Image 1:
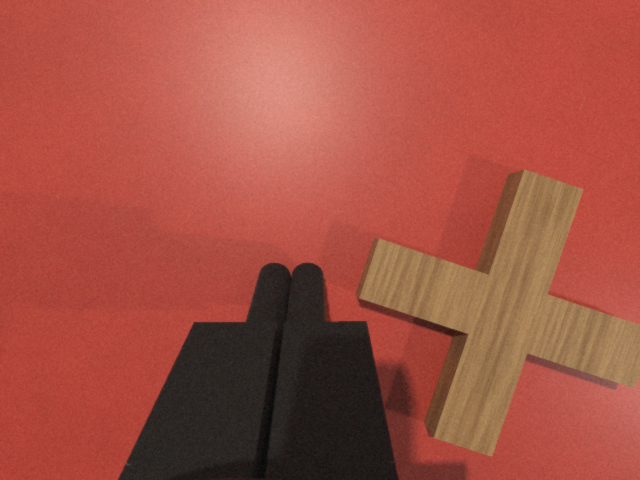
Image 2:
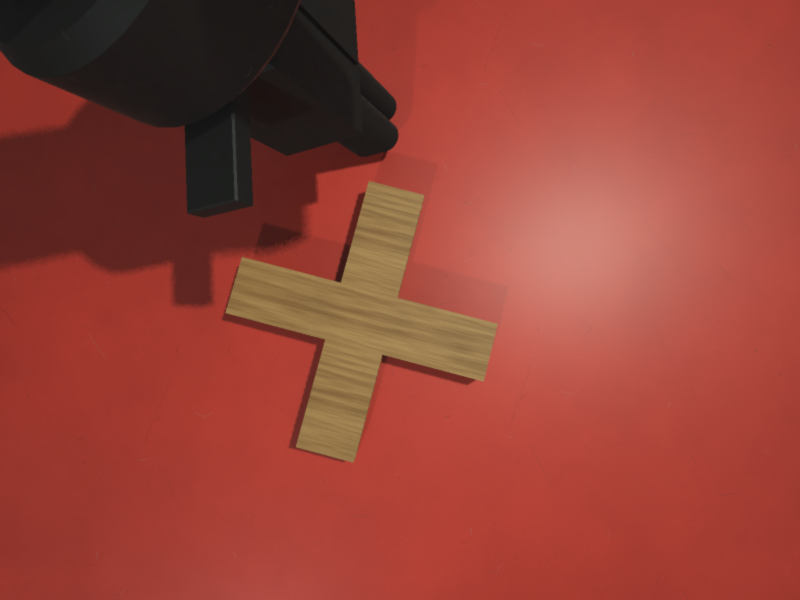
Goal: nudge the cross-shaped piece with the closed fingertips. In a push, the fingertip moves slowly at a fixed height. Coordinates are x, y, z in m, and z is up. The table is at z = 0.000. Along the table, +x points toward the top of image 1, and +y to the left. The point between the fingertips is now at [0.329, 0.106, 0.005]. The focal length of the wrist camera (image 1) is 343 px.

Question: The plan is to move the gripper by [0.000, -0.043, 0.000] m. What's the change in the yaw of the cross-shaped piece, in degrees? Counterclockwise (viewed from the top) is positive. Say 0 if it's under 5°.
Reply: 0

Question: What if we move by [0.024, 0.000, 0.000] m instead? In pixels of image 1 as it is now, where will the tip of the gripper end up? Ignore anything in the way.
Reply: [292, 225]
